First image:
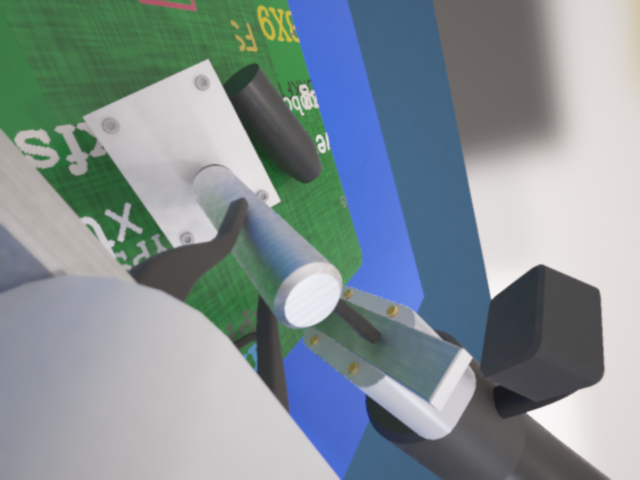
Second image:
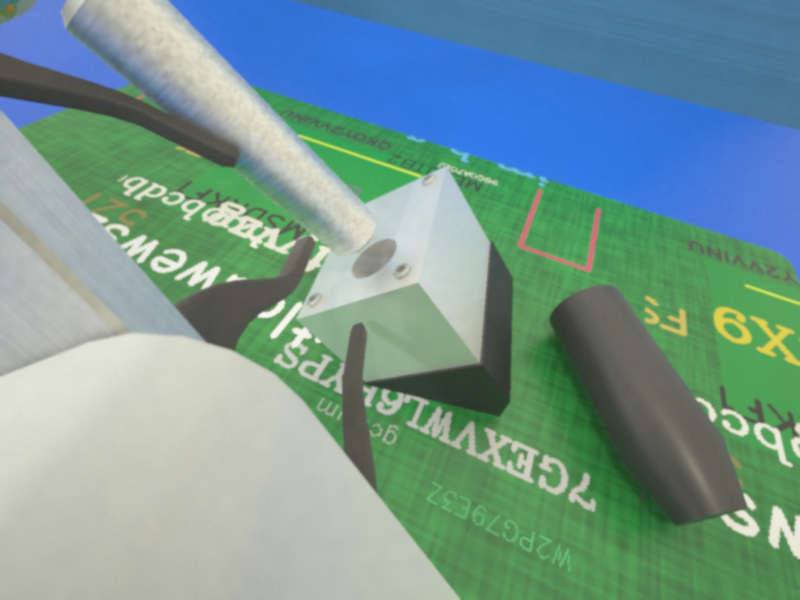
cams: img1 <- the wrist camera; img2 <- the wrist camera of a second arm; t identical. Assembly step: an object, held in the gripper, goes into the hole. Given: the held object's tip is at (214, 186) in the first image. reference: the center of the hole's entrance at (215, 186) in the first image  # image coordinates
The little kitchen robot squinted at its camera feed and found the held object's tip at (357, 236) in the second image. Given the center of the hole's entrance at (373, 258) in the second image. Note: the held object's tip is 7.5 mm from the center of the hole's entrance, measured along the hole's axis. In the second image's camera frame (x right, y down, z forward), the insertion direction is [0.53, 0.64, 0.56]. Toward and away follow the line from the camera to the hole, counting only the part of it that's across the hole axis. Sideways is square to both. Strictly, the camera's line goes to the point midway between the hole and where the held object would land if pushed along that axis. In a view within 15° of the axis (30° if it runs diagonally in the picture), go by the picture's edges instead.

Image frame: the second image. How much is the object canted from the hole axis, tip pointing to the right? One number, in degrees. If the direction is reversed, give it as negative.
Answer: 6.8
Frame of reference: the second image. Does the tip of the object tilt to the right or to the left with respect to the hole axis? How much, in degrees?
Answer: Right, 6.8°
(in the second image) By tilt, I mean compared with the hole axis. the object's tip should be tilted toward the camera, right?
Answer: yes
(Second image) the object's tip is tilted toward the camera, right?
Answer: no
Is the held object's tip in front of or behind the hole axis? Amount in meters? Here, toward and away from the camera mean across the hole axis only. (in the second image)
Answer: Behind, 0.002 m
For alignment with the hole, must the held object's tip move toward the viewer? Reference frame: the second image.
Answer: Yes
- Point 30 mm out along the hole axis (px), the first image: (232, 201)
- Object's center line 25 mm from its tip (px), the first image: (238, 214)
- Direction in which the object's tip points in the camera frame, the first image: [-0.49, -0.44, 0.75]
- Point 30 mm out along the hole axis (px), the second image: (305, 174)
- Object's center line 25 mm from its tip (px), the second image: (292, 176)
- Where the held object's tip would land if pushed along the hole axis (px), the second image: (372, 255)
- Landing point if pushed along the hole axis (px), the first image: (211, 183)
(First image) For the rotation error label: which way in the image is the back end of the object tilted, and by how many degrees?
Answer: Right, 5.8°
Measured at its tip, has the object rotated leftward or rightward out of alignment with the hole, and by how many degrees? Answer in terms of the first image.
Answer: Leftward, 5.8°
